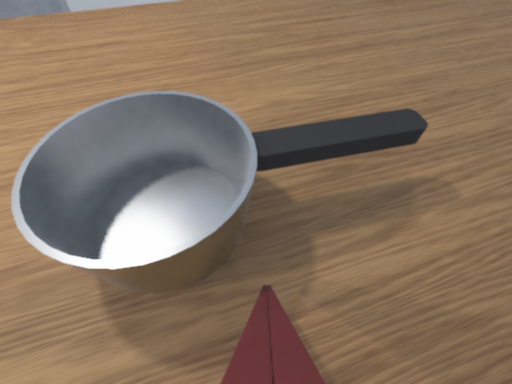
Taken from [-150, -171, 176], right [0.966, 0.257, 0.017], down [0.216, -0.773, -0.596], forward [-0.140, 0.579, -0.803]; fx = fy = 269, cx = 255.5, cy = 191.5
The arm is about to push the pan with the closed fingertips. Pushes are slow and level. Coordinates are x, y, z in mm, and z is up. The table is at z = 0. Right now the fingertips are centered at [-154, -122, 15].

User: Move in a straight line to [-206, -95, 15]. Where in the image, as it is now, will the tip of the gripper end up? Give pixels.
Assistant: [201, 229]

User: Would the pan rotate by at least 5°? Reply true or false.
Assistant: false

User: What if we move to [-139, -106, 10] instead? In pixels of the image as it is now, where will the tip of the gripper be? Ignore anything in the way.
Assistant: [295, 273]

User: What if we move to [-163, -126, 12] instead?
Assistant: [250, 293]

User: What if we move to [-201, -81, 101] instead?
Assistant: [195, 113]

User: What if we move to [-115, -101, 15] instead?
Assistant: [336, 273]
